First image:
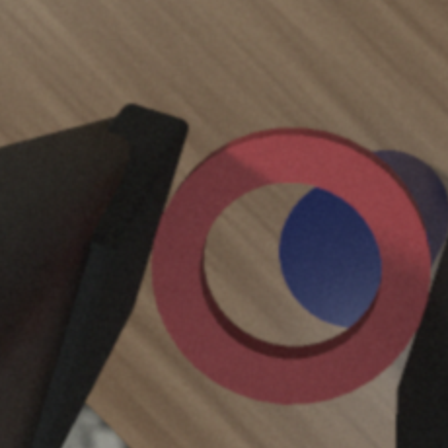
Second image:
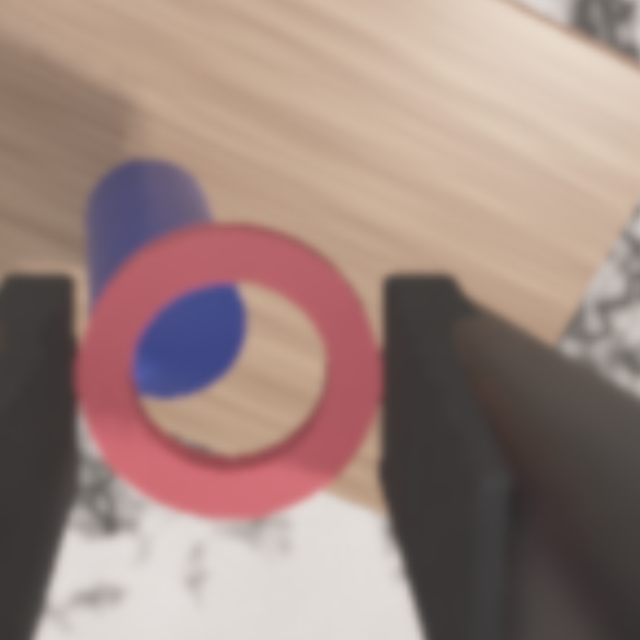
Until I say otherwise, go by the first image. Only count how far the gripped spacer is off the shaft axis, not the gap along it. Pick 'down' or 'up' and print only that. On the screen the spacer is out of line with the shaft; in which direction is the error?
up
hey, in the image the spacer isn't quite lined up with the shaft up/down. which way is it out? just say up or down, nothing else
up
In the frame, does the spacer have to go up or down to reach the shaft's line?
It has to go down in the frame.
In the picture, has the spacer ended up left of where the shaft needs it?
Yes
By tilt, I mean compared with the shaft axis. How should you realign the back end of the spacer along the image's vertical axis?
Tilt it up
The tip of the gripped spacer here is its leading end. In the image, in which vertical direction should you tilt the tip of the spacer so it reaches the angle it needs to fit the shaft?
Down
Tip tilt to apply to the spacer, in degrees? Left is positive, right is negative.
-5°
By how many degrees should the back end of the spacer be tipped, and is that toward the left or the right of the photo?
5°, toward the left.
